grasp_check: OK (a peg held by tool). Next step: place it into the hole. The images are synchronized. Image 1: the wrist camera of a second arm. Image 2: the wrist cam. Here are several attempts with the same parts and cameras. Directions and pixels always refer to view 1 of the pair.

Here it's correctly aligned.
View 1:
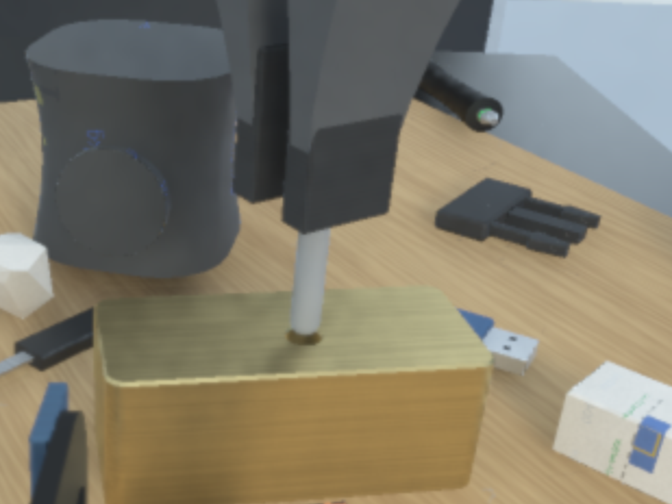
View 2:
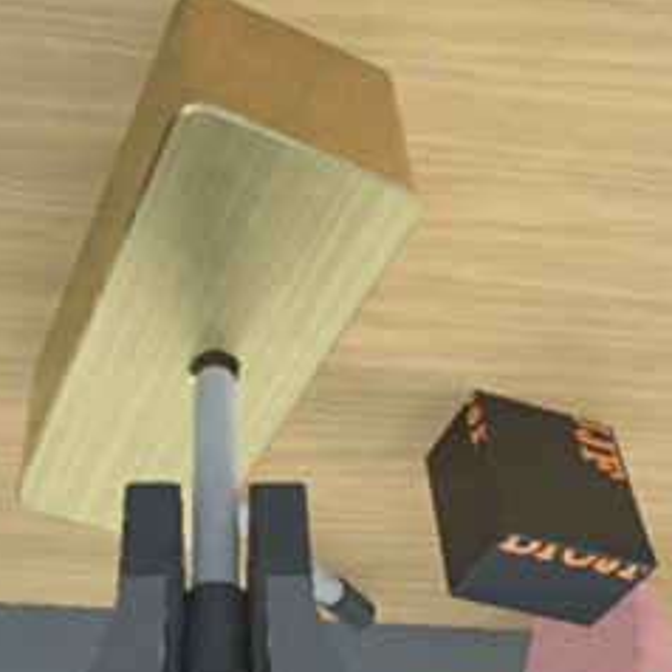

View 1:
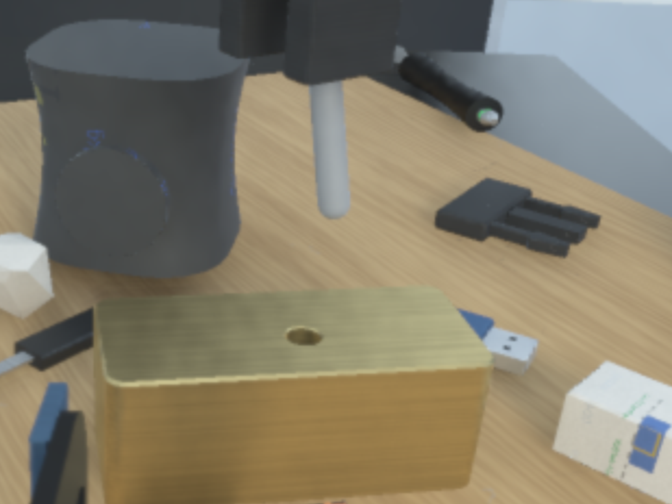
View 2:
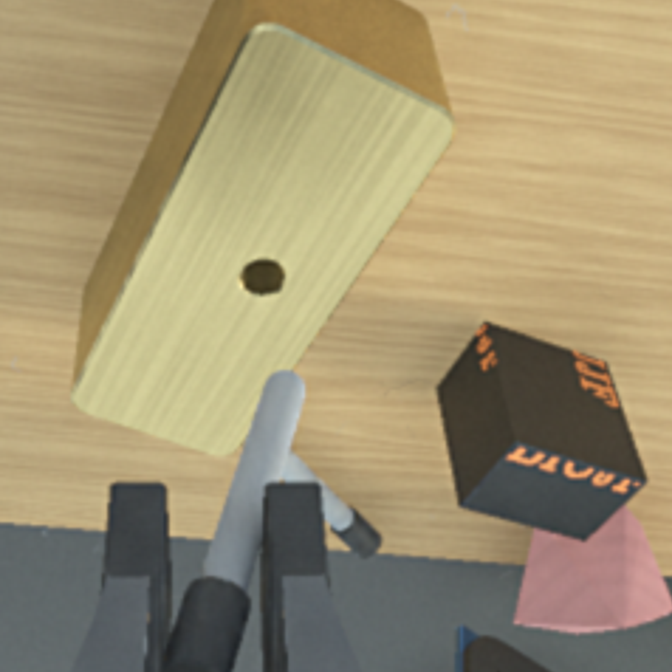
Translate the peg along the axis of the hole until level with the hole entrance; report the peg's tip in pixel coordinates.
(321, 339)
